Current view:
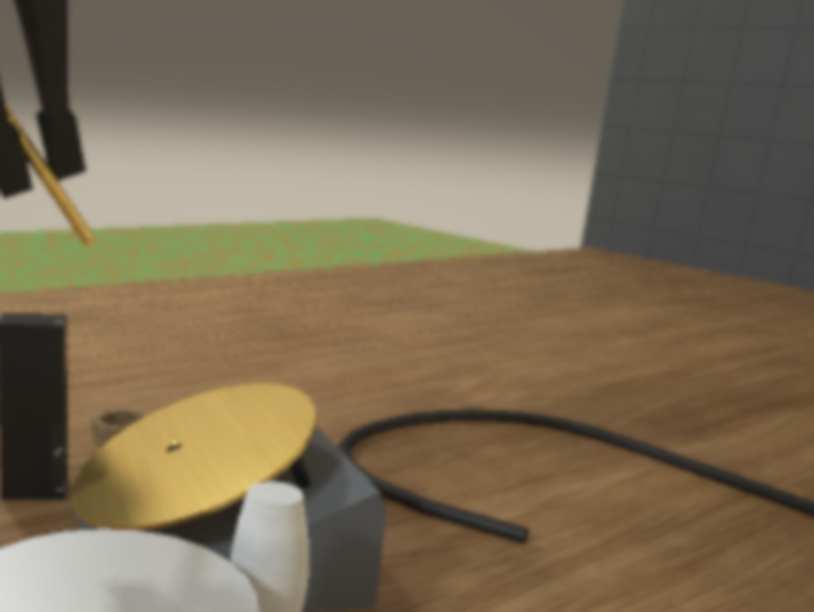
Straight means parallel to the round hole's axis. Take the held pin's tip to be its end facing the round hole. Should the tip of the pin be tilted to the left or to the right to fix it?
The tip should be tilted to the left.
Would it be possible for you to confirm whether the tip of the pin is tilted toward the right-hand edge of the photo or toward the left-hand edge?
It is tilted toward the right-hand edge.
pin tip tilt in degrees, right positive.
11
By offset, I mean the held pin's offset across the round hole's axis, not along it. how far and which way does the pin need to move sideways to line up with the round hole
1.5 mm left
